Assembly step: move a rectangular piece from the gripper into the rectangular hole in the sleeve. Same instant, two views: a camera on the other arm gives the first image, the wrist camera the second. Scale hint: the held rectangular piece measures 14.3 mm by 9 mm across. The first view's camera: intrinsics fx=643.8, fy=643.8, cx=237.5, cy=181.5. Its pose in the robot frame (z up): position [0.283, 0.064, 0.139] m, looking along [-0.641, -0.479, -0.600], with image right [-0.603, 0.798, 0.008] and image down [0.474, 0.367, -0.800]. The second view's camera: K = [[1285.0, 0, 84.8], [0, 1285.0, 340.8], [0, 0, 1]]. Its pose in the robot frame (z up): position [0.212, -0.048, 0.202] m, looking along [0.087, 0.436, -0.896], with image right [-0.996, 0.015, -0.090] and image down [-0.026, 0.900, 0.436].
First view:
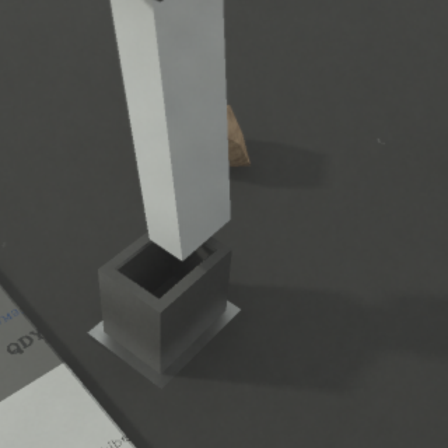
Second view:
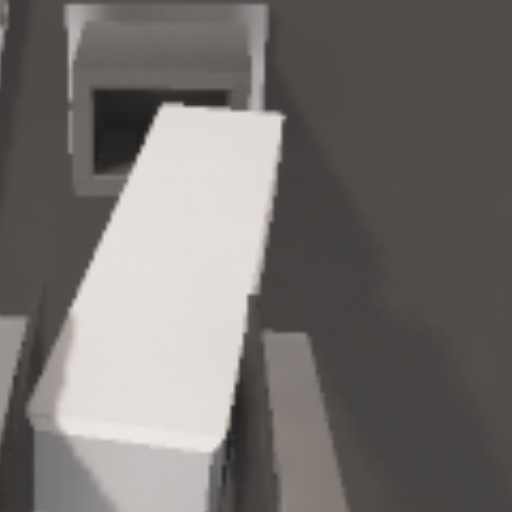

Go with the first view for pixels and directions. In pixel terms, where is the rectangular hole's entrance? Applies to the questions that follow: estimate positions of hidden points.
(166, 259)
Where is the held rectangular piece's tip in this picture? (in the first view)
(190, 231)
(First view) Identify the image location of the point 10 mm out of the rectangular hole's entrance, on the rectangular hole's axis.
(166, 222)
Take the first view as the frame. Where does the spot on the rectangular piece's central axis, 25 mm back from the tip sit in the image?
(181, 135)
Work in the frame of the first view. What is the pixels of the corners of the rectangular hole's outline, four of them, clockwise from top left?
(117, 268), (173, 224), (214, 249), (159, 297)
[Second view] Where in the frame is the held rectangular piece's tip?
(219, 143)
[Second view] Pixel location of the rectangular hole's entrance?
(159, 135)
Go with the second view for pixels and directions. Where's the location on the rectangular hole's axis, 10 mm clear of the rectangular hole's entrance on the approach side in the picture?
(156, 167)
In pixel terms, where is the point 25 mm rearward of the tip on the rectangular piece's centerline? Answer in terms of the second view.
(195, 225)
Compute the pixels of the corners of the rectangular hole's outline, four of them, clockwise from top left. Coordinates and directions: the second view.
(92, 91), (228, 92), (225, 178), (93, 176)
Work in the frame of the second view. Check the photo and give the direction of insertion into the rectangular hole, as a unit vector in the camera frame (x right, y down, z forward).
[0.09, -0.51, 0.86]
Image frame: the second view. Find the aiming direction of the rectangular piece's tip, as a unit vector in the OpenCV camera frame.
[0.19, -0.47, 0.86]
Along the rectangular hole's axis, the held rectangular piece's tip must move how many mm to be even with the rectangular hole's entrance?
2 mm
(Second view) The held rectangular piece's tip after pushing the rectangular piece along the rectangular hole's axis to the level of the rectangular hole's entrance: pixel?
(219, 136)
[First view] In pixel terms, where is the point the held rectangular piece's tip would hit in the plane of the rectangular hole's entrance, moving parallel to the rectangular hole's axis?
(190, 239)
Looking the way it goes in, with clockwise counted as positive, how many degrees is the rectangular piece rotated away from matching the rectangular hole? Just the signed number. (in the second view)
+2.6
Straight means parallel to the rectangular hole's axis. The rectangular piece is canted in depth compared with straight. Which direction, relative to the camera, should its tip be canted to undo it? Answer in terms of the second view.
Toward the camera
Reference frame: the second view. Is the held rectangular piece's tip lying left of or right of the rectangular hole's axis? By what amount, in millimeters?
7 mm right
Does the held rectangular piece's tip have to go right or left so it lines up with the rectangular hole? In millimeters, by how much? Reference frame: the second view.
7 mm left
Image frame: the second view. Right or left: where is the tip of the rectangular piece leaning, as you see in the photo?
right
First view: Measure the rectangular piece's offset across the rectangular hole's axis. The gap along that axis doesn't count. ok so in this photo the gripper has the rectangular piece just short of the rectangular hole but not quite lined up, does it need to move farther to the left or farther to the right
farther to the left
